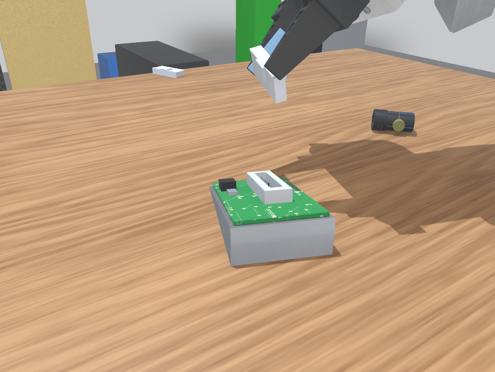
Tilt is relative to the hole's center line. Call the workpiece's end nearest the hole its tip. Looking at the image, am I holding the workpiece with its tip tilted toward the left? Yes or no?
No
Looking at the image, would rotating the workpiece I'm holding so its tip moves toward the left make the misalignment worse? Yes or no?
No
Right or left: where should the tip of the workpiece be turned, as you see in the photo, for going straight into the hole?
left
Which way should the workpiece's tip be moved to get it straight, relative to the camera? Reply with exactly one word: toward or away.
toward
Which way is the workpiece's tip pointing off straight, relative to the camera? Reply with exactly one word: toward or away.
away
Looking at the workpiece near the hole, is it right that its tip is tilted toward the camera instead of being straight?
No
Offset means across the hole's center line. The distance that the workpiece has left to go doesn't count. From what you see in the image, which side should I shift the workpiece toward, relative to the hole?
The left
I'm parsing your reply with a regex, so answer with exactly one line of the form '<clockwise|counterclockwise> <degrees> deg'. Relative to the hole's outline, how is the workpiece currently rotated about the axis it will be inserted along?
counterclockwise 5 deg
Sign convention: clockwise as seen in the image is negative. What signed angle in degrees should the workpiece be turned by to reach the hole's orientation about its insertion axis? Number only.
-5
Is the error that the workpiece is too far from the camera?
Yes
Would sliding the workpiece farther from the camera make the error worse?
Yes
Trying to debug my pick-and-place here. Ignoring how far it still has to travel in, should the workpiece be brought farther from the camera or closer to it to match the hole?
Closer
